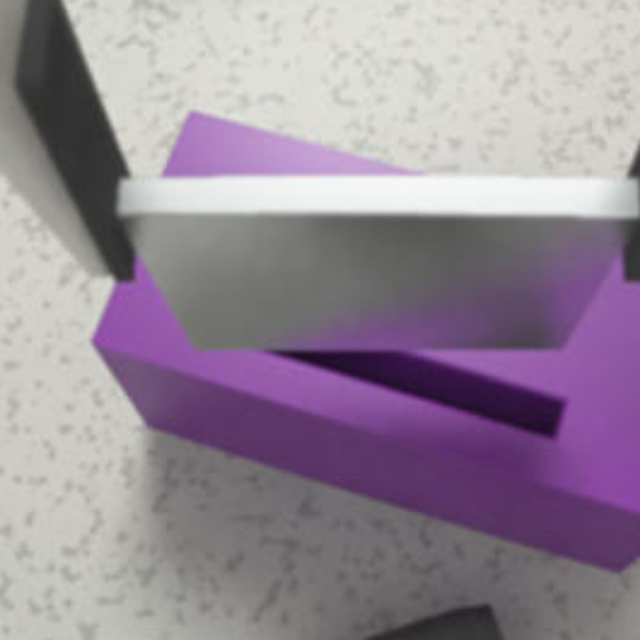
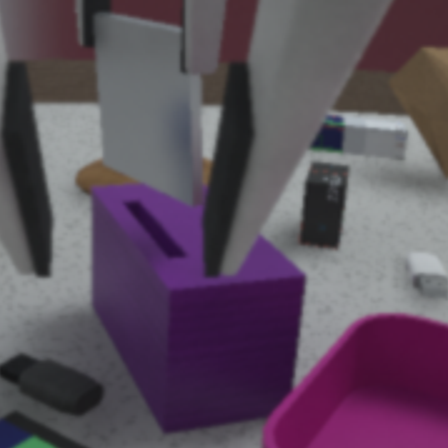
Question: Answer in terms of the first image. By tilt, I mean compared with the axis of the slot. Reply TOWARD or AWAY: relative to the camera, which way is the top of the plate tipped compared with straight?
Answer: TOWARD
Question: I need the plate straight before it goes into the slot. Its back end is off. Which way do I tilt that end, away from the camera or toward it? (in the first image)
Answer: Away from the camera.
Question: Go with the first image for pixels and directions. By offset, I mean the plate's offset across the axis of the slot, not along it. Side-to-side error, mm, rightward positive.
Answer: -1.8 mm
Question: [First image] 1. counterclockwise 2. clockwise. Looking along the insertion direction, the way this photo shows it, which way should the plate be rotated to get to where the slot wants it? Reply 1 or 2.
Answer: 2
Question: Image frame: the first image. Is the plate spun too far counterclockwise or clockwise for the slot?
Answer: Counterclockwise
